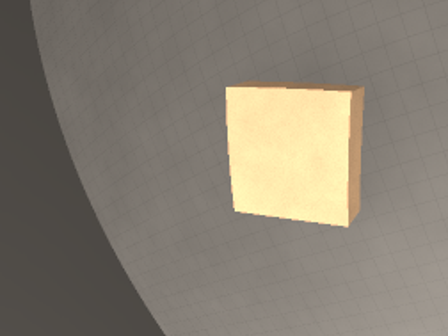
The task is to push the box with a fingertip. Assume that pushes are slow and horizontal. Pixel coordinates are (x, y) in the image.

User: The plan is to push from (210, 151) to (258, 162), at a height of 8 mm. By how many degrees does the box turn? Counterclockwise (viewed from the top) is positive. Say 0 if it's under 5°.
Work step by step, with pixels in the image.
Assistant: In the image, it goes mostly right.
The center of mass is at (293, 150).
The push's line passes below the center of mass.
Pushing right, below the center of mass, turns it counterclockwise.
Answer: 10
